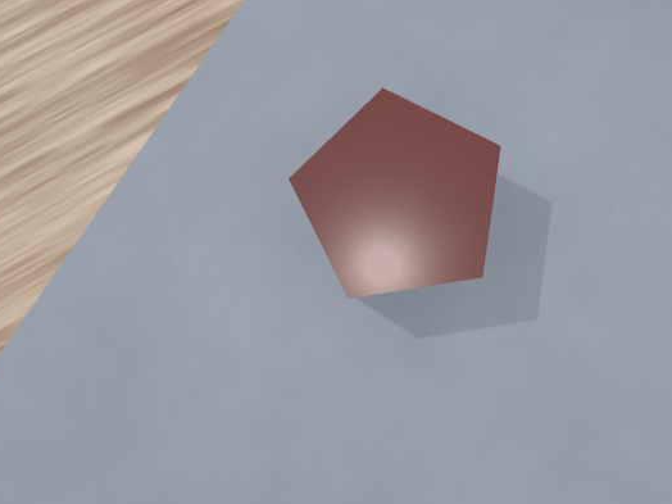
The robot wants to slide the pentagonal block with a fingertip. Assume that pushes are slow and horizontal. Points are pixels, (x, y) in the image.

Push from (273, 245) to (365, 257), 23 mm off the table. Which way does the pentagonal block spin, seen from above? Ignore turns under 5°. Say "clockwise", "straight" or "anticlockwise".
anticlockwise
